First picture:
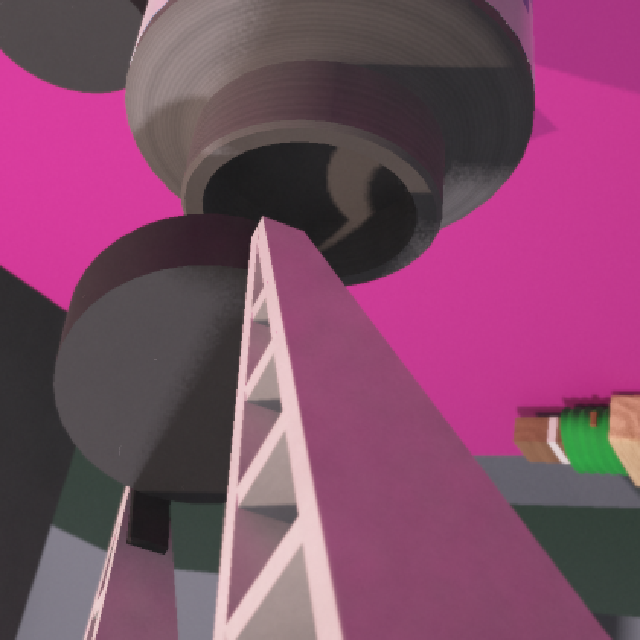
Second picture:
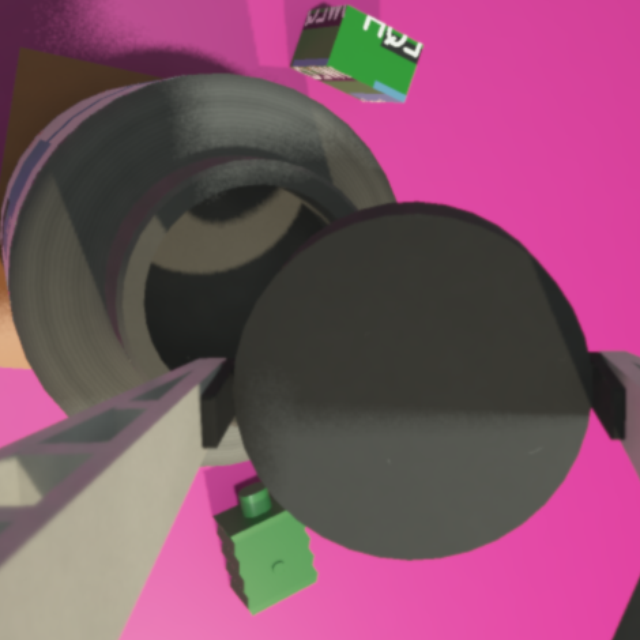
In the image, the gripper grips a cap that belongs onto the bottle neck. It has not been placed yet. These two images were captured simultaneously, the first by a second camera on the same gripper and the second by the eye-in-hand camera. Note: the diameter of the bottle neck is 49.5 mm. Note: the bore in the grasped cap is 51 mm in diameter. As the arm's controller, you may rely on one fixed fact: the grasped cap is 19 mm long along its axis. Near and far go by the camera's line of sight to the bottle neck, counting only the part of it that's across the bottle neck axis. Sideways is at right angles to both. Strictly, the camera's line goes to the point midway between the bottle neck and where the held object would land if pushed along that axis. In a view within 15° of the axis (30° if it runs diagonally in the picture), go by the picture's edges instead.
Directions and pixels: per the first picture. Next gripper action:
Swing the cap's tail end 7° left and 24° farther from the camera, pivoting on its leading end. Shift the cap 15.6 mm right and 17.2 mm closer to the camera. Then guide it straight on.

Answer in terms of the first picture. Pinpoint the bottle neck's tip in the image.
x=306, y=216

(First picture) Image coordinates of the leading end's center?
x=204, y=336

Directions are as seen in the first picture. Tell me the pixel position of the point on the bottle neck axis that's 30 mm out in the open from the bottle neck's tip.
x=288, y=349

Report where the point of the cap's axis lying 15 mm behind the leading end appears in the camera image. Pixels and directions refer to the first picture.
x=204, y=383

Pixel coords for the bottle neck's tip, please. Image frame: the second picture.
x=259, y=296

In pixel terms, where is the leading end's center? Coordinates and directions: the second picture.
x=413, y=358

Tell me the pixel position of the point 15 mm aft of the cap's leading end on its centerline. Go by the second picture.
x=413, y=385

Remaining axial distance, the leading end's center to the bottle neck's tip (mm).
20.1 mm

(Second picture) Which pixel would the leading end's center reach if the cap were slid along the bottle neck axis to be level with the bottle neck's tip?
x=368, y=333

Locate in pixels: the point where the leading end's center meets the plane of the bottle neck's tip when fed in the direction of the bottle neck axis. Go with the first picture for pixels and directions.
x=220, y=255
